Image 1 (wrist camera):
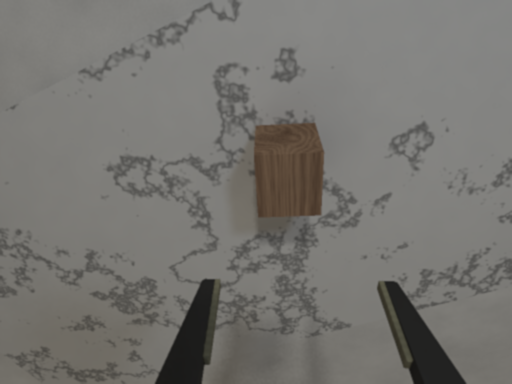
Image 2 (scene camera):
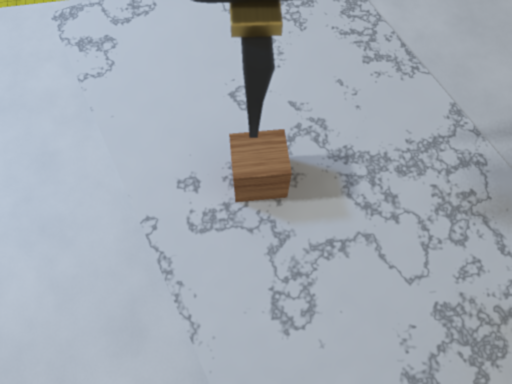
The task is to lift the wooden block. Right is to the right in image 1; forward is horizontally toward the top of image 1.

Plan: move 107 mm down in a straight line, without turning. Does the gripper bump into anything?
No.
